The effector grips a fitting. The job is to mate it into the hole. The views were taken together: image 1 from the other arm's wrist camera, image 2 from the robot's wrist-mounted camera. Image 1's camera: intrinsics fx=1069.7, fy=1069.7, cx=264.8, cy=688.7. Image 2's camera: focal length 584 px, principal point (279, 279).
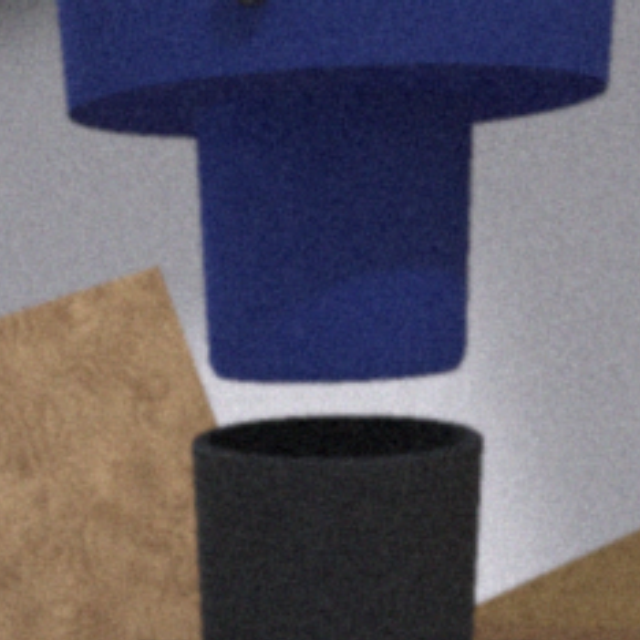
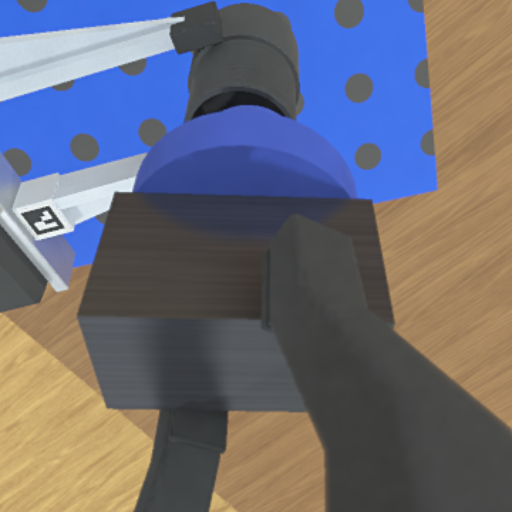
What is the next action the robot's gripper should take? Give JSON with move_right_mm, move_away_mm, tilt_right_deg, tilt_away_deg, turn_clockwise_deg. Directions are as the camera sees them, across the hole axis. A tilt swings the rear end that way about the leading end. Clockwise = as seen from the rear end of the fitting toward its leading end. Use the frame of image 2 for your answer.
{"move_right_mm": -3.0, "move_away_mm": 0.9, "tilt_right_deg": 0, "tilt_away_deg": 1, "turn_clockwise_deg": 0}
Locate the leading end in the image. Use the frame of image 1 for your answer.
(336, 370)
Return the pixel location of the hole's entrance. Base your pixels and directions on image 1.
(336, 434)
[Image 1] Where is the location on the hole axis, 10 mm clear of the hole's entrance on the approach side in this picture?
(336, 347)
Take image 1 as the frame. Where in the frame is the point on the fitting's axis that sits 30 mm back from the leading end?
(332, 85)
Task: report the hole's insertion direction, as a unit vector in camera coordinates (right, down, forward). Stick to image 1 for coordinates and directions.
[0.03, 0.92, 0.38]
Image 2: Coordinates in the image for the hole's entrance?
(240, 138)
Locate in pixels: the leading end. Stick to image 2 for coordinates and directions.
(249, 149)
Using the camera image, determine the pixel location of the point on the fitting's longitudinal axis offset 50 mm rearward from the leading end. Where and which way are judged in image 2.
(243, 270)
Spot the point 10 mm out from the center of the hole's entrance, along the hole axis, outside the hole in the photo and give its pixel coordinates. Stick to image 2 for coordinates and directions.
(238, 157)
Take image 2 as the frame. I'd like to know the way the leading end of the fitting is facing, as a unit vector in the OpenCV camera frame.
[-0.01, -0.72, 0.69]
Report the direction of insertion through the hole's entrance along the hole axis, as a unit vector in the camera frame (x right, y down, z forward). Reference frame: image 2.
[0.00, -0.73, 0.68]
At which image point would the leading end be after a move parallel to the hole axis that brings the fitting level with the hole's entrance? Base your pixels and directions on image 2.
(250, 136)
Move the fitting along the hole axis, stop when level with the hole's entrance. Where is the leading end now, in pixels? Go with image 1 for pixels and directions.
(336, 430)
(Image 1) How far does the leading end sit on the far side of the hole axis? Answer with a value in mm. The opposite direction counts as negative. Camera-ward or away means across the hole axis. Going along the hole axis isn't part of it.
+3
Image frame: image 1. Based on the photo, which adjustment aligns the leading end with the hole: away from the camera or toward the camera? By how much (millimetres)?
toward, 3 mm
